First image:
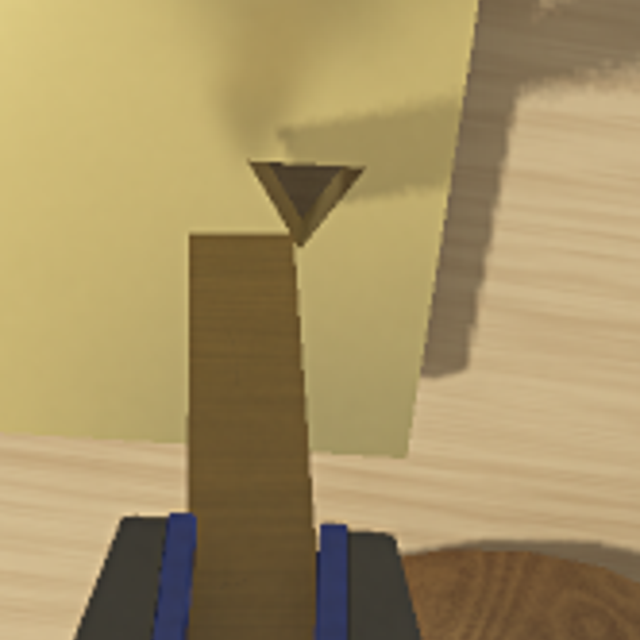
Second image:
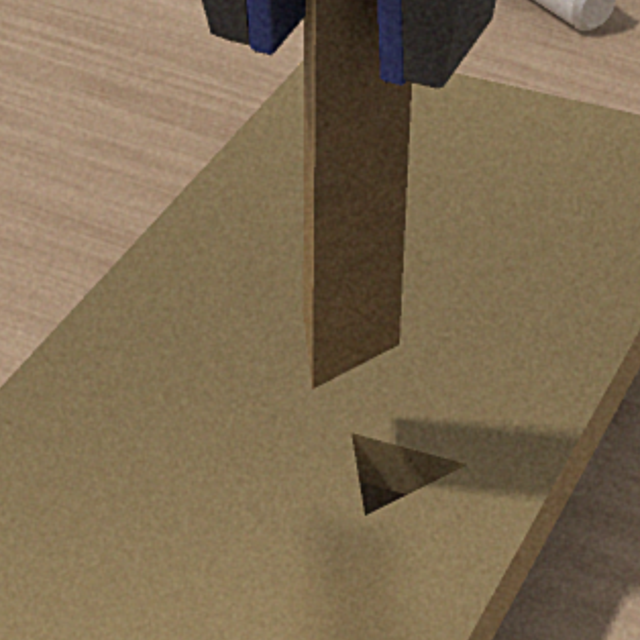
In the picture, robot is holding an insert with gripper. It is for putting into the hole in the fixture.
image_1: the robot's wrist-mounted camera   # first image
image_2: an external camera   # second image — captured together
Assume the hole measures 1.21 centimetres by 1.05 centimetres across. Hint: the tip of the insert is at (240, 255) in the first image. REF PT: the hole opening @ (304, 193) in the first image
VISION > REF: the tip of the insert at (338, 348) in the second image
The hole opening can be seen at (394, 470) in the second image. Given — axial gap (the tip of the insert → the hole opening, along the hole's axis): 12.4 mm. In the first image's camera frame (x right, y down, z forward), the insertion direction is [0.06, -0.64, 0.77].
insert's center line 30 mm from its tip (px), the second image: (343, 96)
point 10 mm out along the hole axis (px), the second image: (395, 387)
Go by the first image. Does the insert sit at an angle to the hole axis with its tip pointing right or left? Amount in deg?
left, 5°
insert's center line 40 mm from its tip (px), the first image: (251, 612)
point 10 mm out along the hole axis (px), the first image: (302, 249)
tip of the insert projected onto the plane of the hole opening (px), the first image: (247, 186)
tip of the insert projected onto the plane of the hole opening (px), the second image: (339, 451)
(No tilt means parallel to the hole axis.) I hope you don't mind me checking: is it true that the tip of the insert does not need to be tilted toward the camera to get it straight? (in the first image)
Yes
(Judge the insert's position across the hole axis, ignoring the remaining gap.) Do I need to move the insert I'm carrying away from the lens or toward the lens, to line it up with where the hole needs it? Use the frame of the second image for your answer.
I need to move it toward the lens.
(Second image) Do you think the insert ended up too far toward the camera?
No
